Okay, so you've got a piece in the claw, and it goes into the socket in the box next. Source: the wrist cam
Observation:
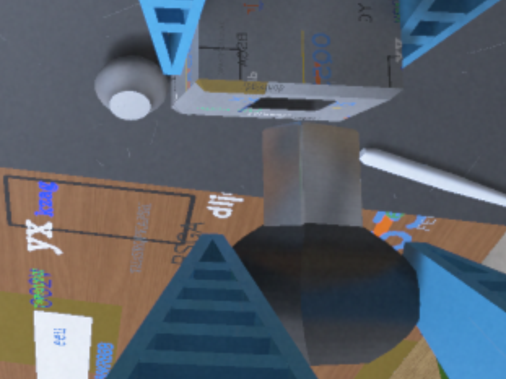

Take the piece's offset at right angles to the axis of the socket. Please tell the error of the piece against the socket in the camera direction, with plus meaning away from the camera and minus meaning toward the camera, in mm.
-27.1 mm
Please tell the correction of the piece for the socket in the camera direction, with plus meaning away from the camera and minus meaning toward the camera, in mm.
+27.1 mm
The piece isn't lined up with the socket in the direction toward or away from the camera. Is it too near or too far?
Too near
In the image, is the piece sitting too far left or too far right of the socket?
Right
